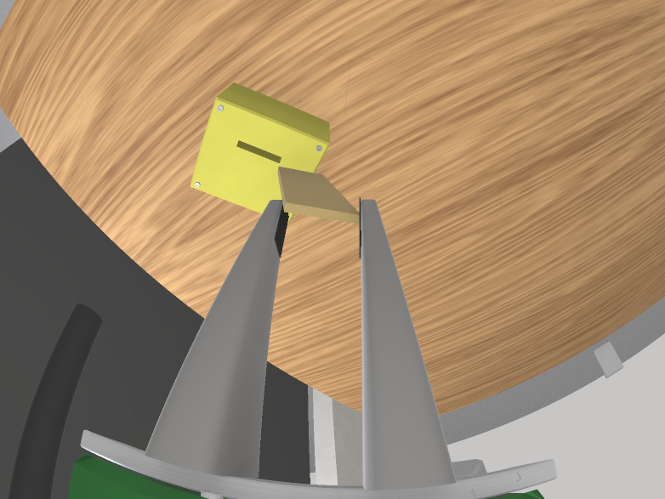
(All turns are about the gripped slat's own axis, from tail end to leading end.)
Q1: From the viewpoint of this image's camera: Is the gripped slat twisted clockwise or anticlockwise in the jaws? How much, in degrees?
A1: 14 degrees clockwise

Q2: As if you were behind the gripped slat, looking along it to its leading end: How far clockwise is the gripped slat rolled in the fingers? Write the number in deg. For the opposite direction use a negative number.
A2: 14

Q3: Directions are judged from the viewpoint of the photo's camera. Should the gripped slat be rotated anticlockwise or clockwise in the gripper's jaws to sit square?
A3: Anticlockwise
